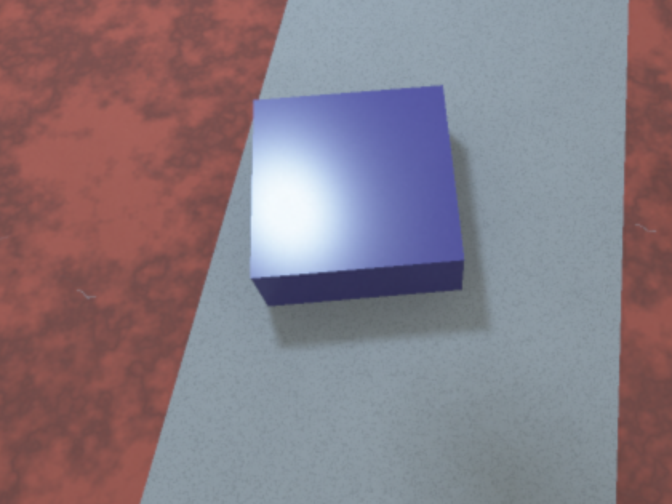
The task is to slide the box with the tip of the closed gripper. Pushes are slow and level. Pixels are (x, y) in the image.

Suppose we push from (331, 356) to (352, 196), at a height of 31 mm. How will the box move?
It slides along with almost no turn.
